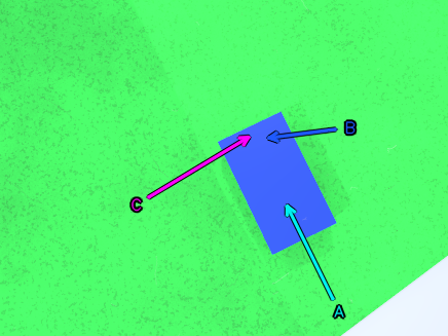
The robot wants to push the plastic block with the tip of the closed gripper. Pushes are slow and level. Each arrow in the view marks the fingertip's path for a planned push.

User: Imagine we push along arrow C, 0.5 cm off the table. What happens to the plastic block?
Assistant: It slides, and turns clockwise by about 35° (seen from above).
